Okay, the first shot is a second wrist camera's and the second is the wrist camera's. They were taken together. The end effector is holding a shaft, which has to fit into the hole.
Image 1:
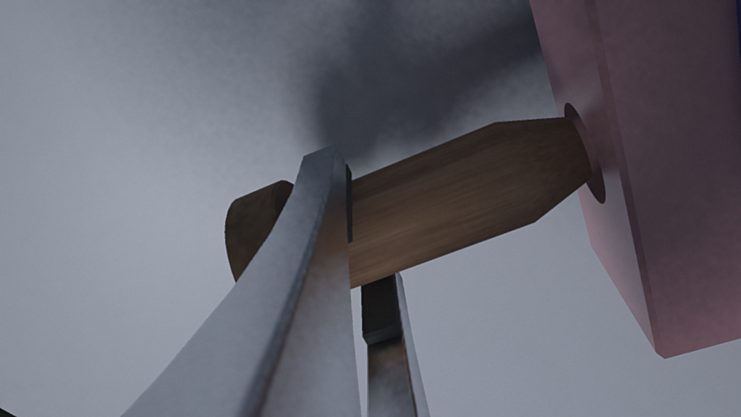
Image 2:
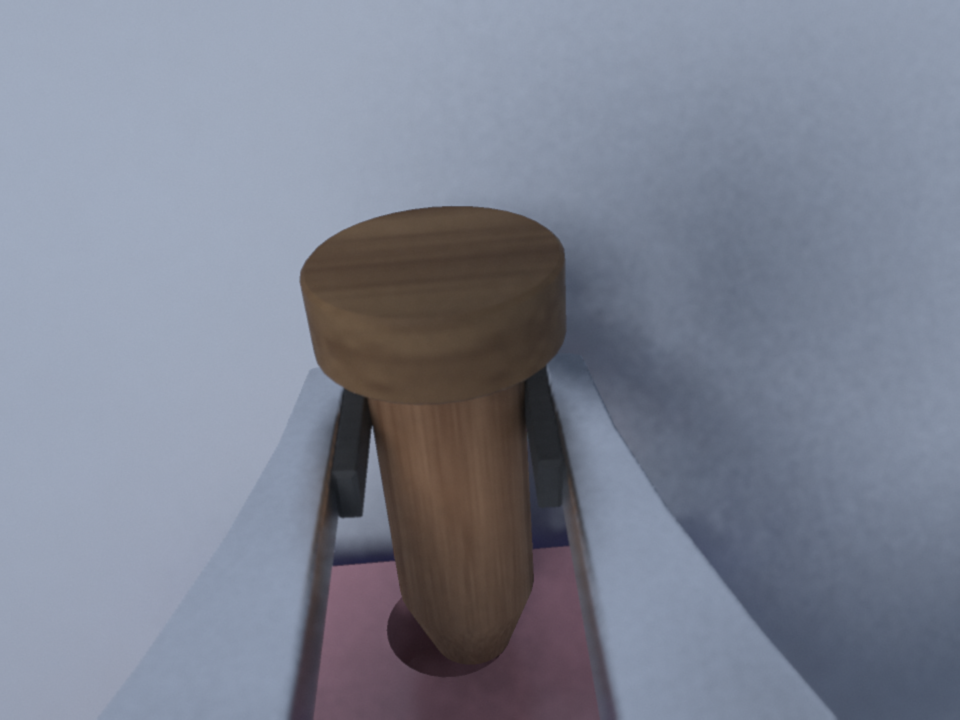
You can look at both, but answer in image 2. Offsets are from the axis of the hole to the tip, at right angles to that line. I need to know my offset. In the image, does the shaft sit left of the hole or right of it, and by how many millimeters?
Right of it, 3.0 mm

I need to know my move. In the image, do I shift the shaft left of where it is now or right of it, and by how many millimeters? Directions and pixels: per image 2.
Left of it, 3.0 mm

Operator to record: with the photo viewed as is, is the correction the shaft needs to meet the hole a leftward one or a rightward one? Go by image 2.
Leftward

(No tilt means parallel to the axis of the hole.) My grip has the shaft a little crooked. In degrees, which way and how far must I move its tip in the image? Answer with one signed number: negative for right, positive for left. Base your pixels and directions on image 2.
2°

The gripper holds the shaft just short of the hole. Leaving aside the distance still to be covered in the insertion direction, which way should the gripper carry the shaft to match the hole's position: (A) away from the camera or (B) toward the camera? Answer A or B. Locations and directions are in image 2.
A

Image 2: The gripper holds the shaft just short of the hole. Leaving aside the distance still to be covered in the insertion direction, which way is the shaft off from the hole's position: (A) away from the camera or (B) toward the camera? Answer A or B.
B

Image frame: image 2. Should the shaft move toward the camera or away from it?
away
